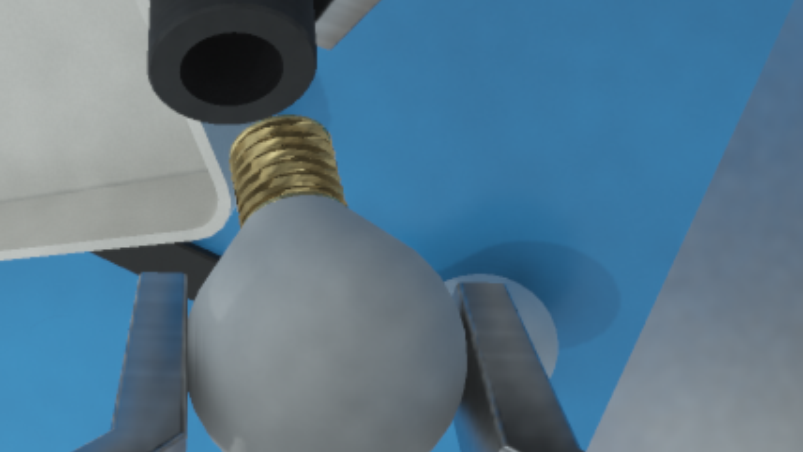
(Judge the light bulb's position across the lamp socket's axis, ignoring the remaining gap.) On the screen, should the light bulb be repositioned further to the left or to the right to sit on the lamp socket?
It should be repositioned further to the left.
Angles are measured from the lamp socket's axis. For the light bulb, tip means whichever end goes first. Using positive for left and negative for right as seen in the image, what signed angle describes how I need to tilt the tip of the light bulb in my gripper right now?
-6°
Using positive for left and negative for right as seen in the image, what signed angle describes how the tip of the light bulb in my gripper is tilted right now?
6°
